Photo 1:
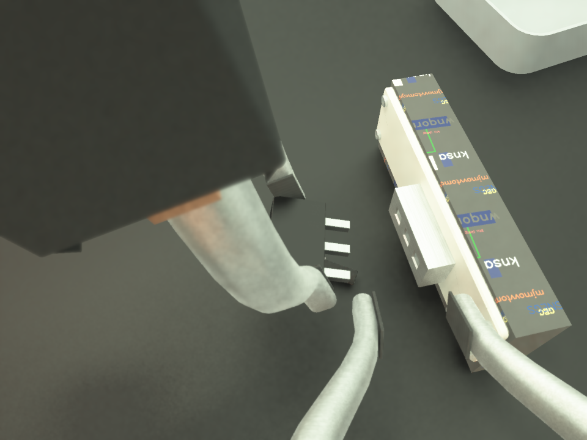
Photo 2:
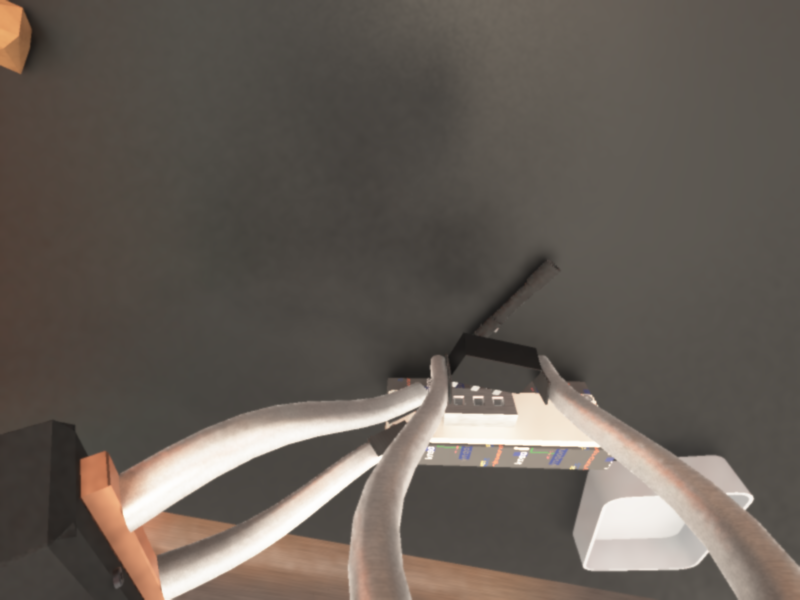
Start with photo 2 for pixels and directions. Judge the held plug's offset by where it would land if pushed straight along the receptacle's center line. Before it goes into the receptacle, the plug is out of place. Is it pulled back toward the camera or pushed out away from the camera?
Pulled back

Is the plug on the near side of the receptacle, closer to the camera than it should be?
Yes

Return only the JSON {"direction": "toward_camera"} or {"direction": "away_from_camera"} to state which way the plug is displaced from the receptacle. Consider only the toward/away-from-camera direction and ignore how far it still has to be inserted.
{"direction": "toward_camera"}

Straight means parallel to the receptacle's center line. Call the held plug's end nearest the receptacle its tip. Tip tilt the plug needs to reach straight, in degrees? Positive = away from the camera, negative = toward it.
-5.4°

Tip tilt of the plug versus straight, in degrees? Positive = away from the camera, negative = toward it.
+5.4°

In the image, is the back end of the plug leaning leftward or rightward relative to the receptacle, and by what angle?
Rightward, 17.7°

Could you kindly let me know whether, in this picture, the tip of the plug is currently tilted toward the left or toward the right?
The tip is tilted toward the left.

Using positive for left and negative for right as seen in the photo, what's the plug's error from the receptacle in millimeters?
+4 mm

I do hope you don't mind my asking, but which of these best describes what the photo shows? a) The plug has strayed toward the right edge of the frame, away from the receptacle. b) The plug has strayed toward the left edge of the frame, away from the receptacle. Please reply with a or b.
b
